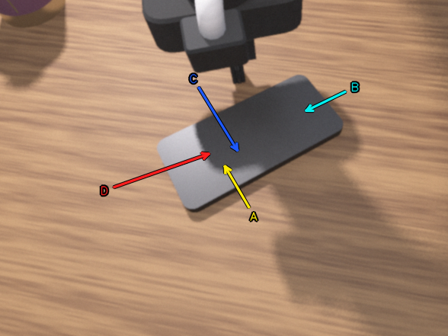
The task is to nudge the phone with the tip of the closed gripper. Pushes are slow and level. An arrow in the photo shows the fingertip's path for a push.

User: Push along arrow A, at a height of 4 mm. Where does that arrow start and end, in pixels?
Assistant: From (248, 207) to (224, 166)

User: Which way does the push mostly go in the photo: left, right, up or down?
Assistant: up

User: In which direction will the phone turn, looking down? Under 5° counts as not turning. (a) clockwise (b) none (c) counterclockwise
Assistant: a
